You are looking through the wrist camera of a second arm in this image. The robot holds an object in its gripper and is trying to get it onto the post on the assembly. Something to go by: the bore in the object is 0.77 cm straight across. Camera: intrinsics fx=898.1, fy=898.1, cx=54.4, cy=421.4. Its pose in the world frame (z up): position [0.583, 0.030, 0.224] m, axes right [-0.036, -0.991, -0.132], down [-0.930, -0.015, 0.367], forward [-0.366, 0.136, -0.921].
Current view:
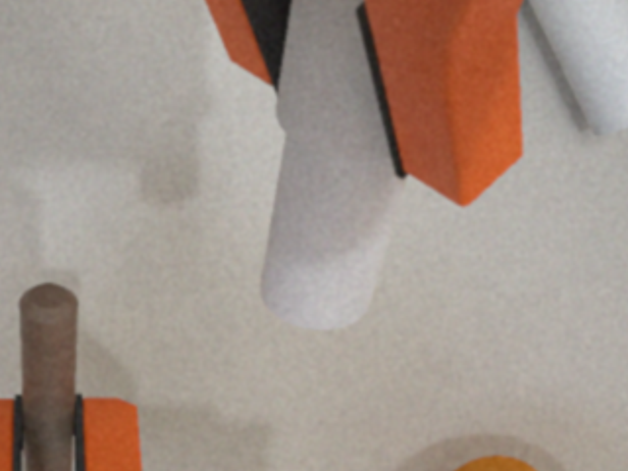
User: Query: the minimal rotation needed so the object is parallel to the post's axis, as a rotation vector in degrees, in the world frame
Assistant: [1, 0, -2]

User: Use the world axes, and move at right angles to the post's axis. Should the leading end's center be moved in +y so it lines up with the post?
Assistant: Yes

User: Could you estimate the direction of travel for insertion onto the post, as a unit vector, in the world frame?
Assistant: [-0.88, 0.10, -0.46]

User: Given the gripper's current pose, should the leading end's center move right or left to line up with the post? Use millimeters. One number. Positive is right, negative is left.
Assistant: -30

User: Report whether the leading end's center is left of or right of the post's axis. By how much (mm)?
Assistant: Right, 30 mm

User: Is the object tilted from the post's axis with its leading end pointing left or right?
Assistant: Right

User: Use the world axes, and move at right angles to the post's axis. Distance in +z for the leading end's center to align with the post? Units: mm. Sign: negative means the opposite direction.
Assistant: 2

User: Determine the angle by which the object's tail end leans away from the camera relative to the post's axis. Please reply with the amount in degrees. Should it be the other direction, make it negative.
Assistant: -1
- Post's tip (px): (48, 295)
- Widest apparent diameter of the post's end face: 38 px
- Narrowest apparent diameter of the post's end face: 26 px
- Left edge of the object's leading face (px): (259, 289)
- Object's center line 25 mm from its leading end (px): (361, 91)
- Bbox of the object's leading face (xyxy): [259, 259, 370, 331]
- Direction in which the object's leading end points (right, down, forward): [0.04, 0.65, 0.76]
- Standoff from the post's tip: 2 mm
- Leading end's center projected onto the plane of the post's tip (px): (309, 308)
